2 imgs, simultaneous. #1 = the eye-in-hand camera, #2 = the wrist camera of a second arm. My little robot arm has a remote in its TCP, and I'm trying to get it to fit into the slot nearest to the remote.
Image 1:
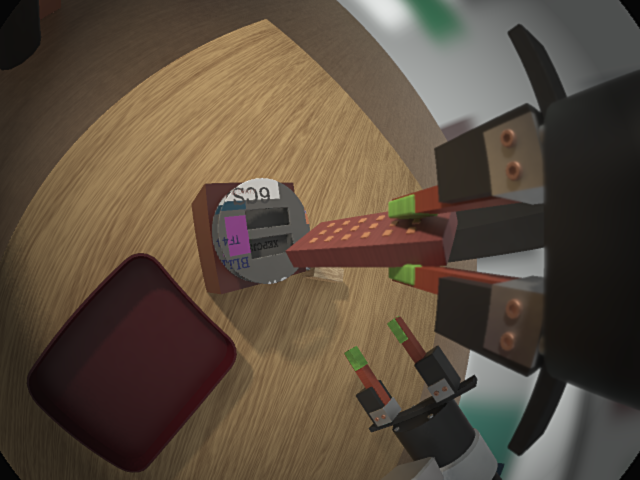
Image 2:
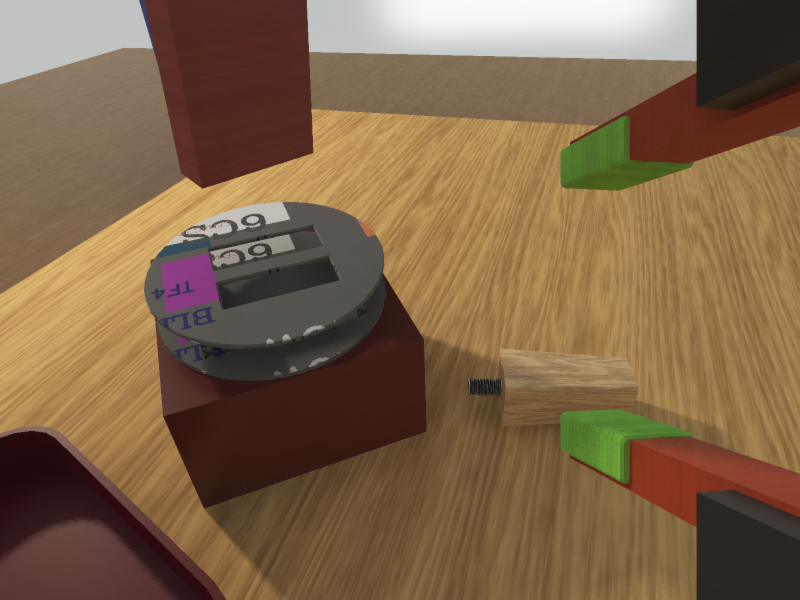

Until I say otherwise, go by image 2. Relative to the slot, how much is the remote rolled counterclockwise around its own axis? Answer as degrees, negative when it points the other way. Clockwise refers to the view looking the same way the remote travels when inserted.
23
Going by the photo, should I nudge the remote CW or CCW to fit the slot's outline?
Nudge it 23° CW.
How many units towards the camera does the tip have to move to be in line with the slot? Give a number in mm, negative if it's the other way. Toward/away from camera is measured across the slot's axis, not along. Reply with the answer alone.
-0.7
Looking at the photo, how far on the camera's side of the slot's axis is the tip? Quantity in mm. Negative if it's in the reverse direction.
0.7
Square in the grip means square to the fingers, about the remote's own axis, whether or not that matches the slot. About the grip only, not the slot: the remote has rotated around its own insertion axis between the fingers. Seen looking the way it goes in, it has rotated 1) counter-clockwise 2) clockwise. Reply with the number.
1
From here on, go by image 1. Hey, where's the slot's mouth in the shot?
(273,245)
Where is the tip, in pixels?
(307,243)
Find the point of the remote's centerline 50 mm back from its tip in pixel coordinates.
(372,237)
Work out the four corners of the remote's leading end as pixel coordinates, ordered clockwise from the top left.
(284,251), (320,222), (326,236), (293,267)
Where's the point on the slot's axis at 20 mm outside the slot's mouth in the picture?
(286,244)
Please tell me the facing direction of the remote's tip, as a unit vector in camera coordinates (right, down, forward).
[-0.73, 0.07, 0.68]
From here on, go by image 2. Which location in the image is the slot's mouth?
(278,280)
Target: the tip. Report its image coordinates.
(250,163)
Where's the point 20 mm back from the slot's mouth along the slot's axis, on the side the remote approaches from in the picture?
(269,234)
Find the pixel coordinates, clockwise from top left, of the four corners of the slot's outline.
(217,282), (328,256), (340,279), (223,308)
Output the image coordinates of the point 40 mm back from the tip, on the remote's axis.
(232,18)
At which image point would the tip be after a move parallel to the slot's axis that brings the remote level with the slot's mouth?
(275,282)
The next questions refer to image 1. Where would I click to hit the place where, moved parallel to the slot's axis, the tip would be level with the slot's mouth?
(272,246)
